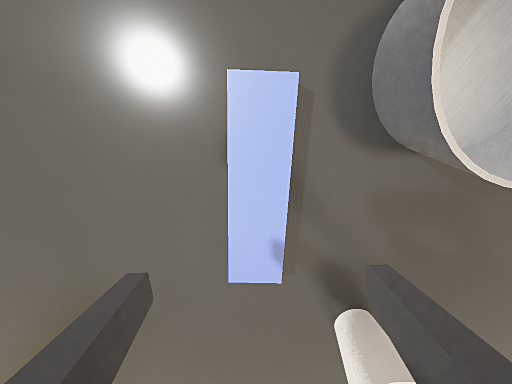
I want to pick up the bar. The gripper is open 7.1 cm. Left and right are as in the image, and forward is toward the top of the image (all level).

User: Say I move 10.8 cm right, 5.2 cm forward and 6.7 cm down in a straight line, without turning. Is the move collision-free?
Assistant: Yes
